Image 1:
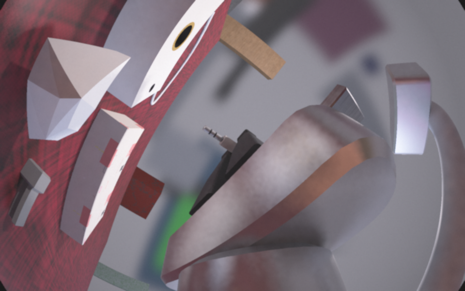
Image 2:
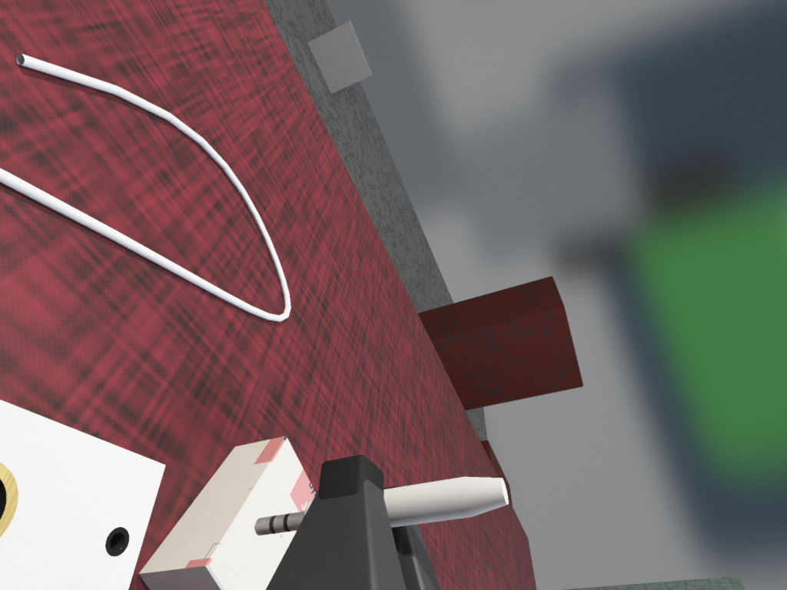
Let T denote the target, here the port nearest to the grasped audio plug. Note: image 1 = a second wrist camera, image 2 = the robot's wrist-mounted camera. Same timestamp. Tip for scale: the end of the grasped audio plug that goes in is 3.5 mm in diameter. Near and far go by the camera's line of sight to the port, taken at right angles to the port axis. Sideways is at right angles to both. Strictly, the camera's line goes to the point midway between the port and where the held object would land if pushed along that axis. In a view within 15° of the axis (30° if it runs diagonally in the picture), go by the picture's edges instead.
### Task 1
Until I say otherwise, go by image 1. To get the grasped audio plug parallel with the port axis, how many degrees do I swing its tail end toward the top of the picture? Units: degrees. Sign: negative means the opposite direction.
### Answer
0

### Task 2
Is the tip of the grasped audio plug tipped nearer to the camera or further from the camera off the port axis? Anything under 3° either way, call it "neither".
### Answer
neither

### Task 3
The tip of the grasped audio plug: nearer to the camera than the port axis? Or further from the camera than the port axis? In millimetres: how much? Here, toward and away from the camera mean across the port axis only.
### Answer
0 mm
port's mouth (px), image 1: [151, 87]
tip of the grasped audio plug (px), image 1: [203, 127]
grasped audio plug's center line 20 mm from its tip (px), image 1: [230, 145]
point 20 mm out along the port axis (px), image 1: [178, 106]
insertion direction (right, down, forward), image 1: [-0.79, -0.53, -0.32]
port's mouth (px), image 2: [117, 541]
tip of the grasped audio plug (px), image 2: [258, 526]
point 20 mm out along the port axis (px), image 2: [182, 531]
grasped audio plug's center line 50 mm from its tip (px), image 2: [480, 494]
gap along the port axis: 40 mm
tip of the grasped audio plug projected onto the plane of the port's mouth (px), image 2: [123, 546]
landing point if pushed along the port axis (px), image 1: [149, 91]
